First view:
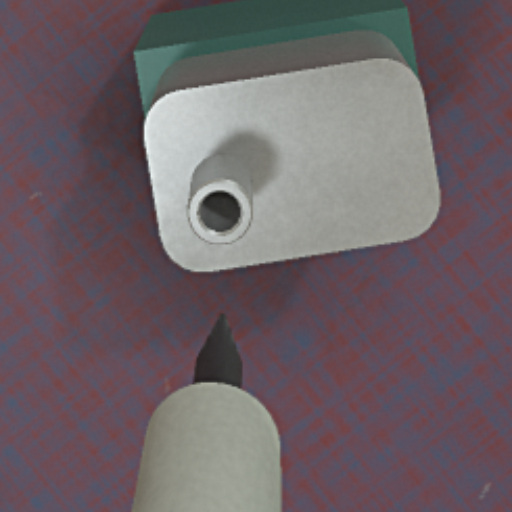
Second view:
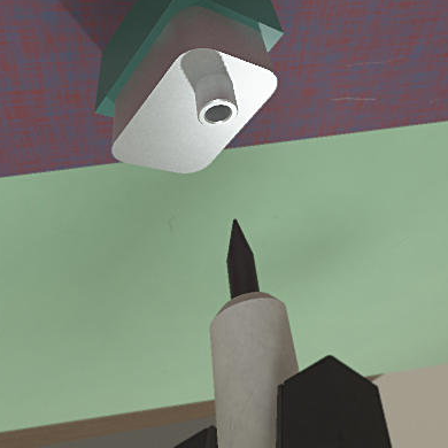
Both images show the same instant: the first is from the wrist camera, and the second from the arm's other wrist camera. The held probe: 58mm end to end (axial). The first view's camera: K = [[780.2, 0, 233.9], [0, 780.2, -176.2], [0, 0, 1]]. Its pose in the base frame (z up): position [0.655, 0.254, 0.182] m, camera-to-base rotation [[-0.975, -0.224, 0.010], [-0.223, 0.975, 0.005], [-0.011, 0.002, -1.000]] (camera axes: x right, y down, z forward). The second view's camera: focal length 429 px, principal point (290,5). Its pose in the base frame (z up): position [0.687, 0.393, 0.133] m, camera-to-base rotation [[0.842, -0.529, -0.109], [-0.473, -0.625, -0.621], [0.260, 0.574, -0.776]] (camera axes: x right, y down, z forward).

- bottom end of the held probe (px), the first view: (222,316)
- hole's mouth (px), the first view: (219,213)
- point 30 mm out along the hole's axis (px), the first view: (212,336)
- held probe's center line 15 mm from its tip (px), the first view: (214,415)
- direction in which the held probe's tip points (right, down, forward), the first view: [0.04, -0.07, 1.00]
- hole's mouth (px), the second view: (218,114)
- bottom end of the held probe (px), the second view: (234,220)
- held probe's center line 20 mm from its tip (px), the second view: (249,327)
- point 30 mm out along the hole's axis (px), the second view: (237,227)
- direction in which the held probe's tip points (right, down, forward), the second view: [-0.24, -0.52, 0.82]
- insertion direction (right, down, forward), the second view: [-0.26, -0.57, 0.78]
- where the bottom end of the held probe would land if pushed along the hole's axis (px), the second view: (218,118)
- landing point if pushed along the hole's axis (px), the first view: (227,207)
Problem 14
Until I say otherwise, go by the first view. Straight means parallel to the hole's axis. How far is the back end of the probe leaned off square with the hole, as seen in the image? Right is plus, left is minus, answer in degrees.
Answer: -1.5°
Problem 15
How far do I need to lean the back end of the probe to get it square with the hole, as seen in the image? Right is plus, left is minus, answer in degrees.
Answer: 1.5°
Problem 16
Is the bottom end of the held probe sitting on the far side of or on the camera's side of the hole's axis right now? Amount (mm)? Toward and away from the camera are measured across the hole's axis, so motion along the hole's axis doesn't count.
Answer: 1 mm to the camera's side
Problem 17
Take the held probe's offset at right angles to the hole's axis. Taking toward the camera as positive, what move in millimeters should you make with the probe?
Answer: -1 mm
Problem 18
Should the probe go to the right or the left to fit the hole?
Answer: It should go to the left.
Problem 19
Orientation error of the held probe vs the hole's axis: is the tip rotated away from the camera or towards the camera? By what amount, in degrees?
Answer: 3.9° towards
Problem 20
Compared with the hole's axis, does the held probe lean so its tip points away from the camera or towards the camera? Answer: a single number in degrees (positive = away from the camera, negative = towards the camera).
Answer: -3.9
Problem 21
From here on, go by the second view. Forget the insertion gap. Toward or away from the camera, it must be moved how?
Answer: Toward the camera
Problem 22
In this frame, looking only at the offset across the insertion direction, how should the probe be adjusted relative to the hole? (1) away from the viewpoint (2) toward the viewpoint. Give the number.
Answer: 2
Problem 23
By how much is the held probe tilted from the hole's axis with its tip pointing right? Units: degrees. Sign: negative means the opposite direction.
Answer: 1.3
